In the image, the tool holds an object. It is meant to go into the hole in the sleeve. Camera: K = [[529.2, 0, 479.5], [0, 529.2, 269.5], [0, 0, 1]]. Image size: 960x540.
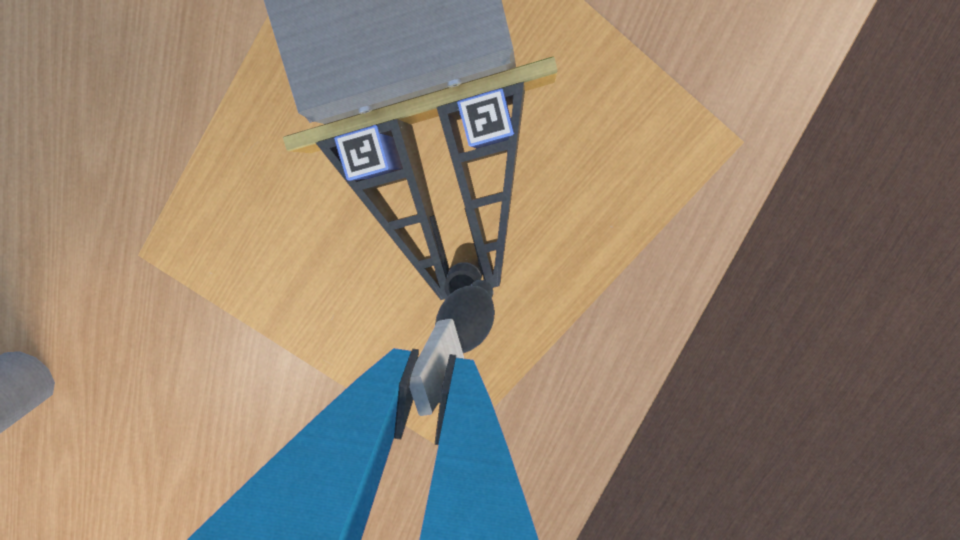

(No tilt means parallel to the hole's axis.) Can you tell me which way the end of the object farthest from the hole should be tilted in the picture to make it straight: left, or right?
Right

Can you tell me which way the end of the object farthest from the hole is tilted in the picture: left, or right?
Left

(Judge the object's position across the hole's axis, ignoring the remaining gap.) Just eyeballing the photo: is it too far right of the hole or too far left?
It's too far right.
